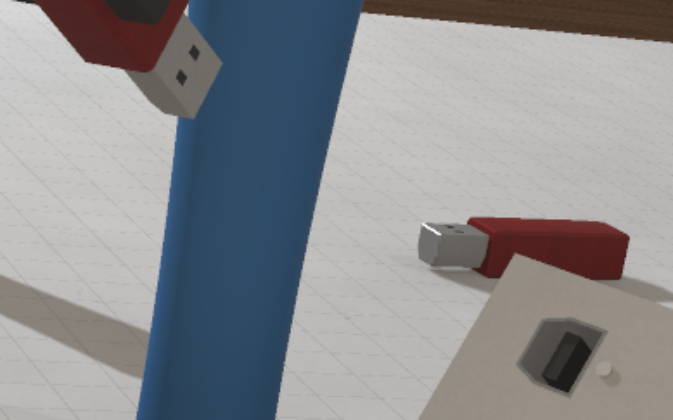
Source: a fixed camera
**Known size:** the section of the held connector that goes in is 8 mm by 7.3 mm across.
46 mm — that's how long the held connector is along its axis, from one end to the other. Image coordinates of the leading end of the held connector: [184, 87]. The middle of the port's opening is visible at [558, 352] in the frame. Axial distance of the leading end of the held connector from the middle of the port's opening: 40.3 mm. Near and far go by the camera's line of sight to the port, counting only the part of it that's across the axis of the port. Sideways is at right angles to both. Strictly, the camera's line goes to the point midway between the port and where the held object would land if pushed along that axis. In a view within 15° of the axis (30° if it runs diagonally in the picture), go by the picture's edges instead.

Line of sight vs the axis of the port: 34.3°
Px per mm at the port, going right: 8.2
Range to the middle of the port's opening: 34.1 cm
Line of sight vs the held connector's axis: 45.1°
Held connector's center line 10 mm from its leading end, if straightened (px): [146, 42]
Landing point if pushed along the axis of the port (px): [323, 250]
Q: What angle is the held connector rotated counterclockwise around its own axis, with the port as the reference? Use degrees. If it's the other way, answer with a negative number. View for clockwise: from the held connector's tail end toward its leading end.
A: 6.9
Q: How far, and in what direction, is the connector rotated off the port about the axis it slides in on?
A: 6.9 degrees counterclockwise
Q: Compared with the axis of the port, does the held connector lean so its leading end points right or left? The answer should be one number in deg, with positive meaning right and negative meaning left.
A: -1.4
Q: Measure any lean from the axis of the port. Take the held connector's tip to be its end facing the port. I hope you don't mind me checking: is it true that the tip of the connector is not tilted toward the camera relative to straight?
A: No
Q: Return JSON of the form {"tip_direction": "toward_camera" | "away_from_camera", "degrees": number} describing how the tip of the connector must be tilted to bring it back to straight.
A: {"tip_direction": "away_from_camera", "degrees": 1.7}
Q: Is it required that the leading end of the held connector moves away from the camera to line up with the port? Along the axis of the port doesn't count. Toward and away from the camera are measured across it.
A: No
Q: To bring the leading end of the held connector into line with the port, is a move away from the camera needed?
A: No
